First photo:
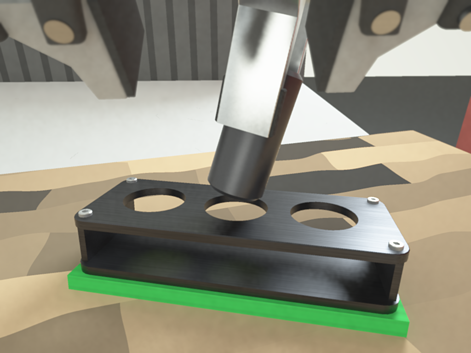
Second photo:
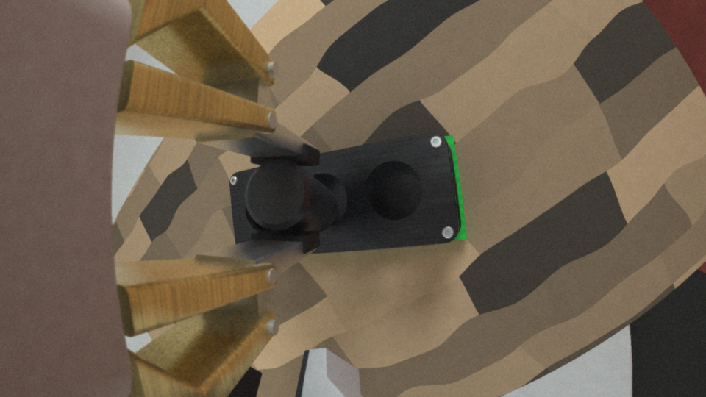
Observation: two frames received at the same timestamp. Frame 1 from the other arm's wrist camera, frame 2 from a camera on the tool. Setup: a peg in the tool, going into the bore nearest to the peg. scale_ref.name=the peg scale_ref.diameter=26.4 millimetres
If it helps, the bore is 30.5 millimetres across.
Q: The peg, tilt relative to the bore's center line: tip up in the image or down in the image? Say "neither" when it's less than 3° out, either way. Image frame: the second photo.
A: down

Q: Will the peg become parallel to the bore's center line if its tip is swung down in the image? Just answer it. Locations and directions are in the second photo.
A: no

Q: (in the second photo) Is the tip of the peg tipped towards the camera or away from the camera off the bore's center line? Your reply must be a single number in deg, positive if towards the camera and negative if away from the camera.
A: -15

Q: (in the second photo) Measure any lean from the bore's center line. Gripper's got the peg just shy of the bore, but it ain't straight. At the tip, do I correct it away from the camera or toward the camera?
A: Toward

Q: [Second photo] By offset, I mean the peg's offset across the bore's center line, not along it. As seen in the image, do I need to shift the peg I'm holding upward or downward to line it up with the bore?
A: upward

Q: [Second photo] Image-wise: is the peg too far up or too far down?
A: Too far down
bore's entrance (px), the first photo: (235, 206)
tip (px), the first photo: (233, 190)
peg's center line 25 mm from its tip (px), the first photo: (250, 138)
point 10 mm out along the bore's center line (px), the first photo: (236, 186)
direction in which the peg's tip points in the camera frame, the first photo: [-0.30, 0.92, 0.26]
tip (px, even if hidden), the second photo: (313, 208)
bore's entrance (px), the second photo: (321, 200)
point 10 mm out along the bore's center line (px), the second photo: (313, 200)
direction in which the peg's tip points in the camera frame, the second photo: [0.13, 0.13, 0.98]
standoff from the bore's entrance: 10 mm
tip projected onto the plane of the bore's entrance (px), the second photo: (322, 208)
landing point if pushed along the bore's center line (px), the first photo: (233, 210)
